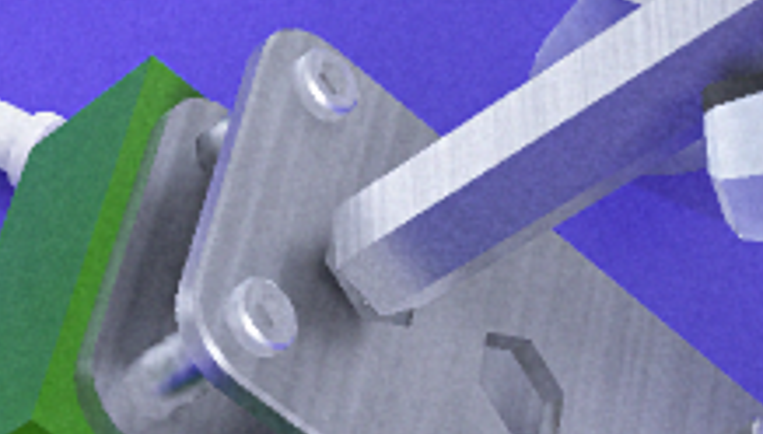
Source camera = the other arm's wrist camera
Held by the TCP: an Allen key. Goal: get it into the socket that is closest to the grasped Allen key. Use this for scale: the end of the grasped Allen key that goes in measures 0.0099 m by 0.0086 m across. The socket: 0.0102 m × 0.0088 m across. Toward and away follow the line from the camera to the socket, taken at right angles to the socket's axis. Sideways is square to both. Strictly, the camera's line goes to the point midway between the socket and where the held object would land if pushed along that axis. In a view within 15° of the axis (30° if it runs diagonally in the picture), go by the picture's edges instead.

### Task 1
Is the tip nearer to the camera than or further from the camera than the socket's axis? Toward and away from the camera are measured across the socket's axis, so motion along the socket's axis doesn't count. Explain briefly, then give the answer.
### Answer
Tip at (372, 261), socket at (373, 270)
Gap along the axis ≈ 2.5 mm
Pushed straight in, it lands at (350, 276)
Its miss has a component of 23.5 px nearer to the camera
Scale that way ≈ 8.14 px/mm
Offset = 23.5 / 8.14 = 2.9 mm
Answer: Nearer

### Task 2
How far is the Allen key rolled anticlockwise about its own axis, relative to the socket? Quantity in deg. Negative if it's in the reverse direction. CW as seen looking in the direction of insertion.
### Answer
16
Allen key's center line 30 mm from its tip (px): (679, 68)
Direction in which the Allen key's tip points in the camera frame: [-0.63, 0.36, 0.69]
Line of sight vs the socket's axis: 53°
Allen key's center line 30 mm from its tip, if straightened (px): (679, 68)
